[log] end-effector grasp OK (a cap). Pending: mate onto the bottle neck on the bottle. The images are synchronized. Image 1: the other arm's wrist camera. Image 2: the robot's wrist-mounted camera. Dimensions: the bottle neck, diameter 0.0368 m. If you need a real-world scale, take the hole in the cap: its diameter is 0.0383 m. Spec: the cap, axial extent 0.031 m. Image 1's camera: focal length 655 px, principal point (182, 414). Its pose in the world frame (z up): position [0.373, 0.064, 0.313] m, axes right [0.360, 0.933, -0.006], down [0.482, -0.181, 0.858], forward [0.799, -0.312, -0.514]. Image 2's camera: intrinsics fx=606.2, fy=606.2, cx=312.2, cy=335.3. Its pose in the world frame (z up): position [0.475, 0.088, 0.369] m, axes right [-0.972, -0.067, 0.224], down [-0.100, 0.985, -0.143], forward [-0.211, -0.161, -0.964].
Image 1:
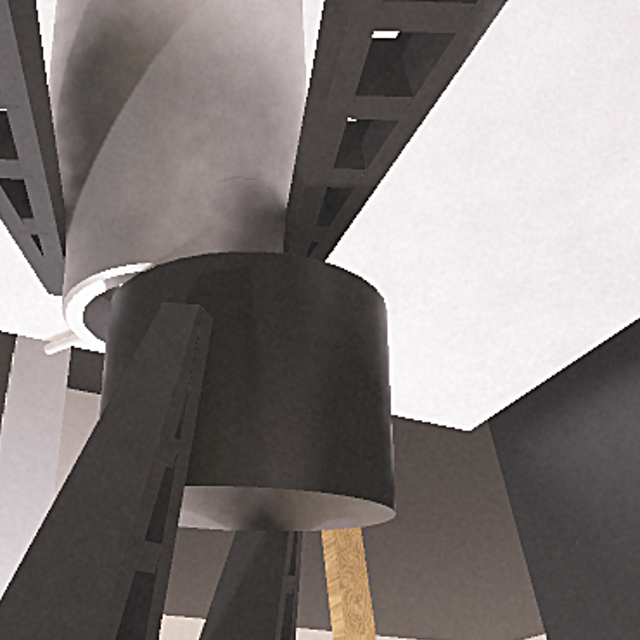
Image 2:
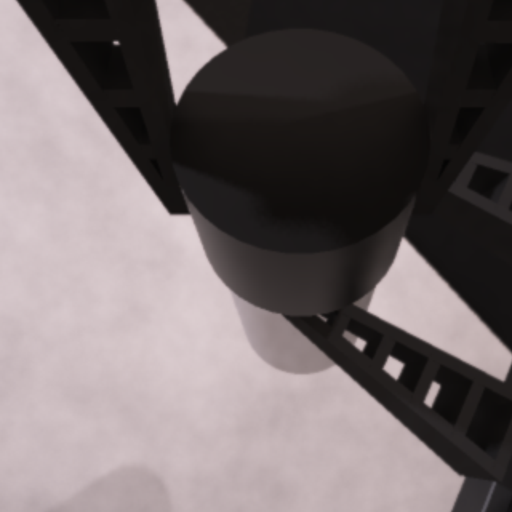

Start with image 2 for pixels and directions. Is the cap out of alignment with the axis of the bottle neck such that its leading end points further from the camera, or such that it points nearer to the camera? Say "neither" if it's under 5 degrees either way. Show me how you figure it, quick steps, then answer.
If it were straight, the cap would be seen about 25° from end-on
It's seen about 27° from end-on
Its back end leans 27 - 25 = 2° further from the camera, so its leading end points nearer to the camera
So: neither
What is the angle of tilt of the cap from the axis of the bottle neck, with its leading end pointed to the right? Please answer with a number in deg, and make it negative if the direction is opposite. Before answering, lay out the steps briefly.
Leading end at (301, 221)
30 mm back along its center line: (300, 136)
If it were straight, that would be at (301, 142)
The difference has a component of 0.6 px to the left
At about 6.03 px/mm, that's 0.6 / 6.03 = 0.1 mm
Its back end leans asin(0.1 / 30) = 0° that way
So: 0
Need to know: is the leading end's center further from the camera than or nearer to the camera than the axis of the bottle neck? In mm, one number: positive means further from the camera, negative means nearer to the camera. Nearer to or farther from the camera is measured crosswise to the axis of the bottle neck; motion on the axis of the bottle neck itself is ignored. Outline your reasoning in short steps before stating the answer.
Image 2: leading end at (301, 221), bottle neck at (302, 172)
Image 1: leading end at (244, 320), bottle neck at (173, 323)
Let g be the gap along the axis, d the offset away from image 2's camera, and s the offset to the right in image 2
s ≈ -0.2 mm
In image 2 it looks -10.1 mm out along the axis: 0.49 g + 0.87 d = -10.1
In image 1 it looks -0.7 mm out along the axis: 0.9 g + 0.19 d - 0.38 s = -0.7
Solving: g = 1.8 mm, d = -12.6 mm
So: -12.6
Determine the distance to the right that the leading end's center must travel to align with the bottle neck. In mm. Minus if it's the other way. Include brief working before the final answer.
Leading end at (301, 221), bottle neck at (302, 172)
Gap along the axis ≈ 1.8 mm
Pushed straight on, it lands at (301, 224)
Its miss has a component of 0.9 px to the left
Scale that way ≈ 4.57 px/mm
Offset = 0.9 / 4.57 = 0.2 mm
So: 0.2
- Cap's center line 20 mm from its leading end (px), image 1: (242, 443)
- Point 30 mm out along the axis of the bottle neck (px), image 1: (169, 502)
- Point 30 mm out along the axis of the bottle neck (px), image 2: (301, 83)
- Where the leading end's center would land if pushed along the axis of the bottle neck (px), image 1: (244, 310)
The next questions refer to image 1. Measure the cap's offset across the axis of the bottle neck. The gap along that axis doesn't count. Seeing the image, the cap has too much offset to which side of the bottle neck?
The right
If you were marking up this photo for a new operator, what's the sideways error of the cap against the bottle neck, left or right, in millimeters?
Right, 11.7 mm
